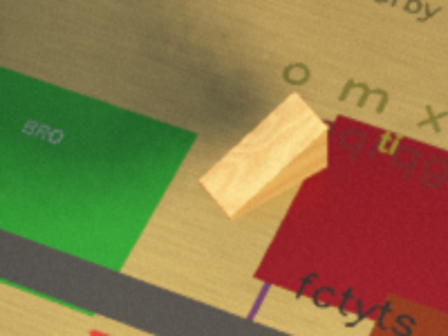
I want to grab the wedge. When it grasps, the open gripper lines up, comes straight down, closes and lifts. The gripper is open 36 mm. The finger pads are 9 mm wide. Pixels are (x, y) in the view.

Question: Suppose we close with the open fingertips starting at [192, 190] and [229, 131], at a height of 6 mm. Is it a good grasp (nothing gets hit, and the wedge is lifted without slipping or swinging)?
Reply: No.
